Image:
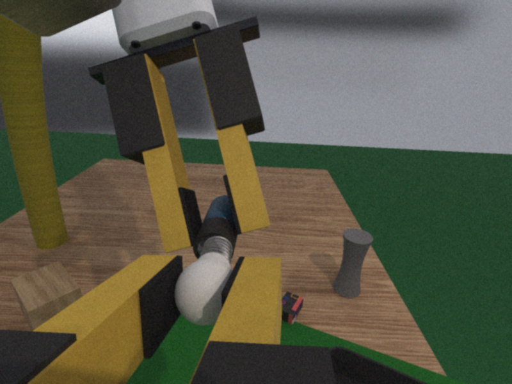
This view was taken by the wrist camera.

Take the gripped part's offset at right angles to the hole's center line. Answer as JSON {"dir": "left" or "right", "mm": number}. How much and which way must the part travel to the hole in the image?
{"dir": "left", "mm": 2.0}
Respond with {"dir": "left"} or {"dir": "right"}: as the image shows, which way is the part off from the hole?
{"dir": "right"}
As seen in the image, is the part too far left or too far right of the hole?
Too far right
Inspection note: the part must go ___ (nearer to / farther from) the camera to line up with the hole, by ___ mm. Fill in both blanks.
Farther from, 5.6 mm
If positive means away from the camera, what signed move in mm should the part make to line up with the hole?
+5.6 mm
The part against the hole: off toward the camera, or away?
toward the camera
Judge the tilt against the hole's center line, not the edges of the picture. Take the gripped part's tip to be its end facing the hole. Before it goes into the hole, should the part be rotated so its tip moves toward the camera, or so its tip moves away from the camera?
It should be rotated so its tip moves toward the camera.
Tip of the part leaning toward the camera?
No
